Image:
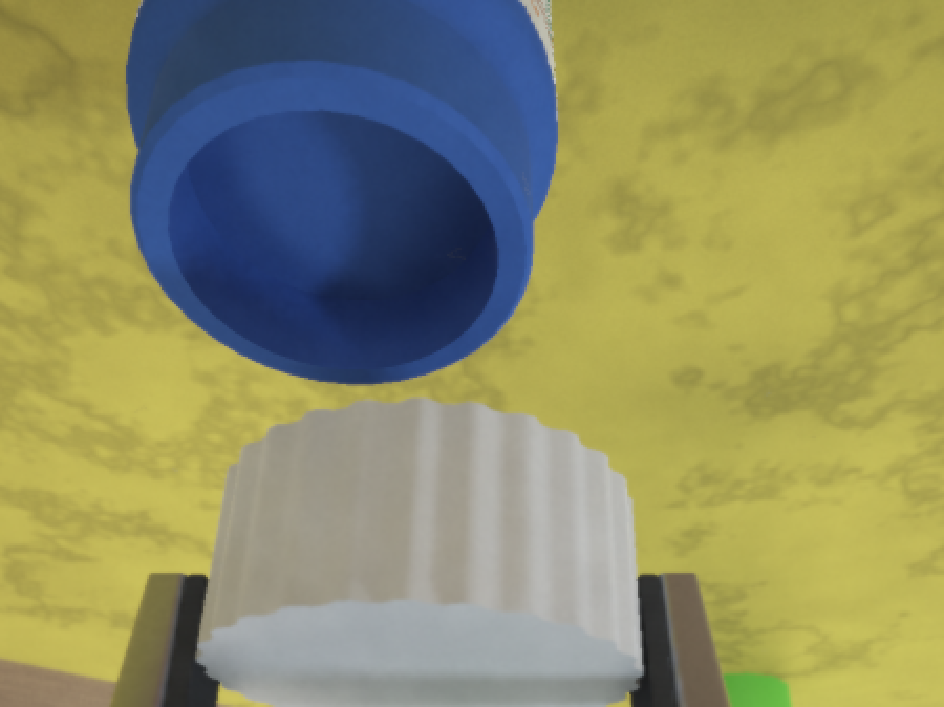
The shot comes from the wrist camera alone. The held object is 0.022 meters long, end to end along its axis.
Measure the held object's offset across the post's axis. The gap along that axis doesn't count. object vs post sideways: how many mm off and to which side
12.9 mm, right

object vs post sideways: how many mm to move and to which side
12.9 mm, left

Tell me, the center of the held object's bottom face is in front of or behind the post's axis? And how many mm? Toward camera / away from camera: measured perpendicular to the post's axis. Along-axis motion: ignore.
21.4 mm behind

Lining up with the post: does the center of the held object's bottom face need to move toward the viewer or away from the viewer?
toward

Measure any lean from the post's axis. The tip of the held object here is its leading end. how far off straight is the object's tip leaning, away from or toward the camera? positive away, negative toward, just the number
-2°

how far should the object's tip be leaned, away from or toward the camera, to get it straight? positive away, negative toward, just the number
+2°
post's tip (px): (337, 263)
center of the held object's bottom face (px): (429, 518)
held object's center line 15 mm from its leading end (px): (423, 627)
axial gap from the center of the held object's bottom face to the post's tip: 20.5 mm
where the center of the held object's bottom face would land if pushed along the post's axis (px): (432, 390)
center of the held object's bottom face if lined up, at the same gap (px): (322, 409)
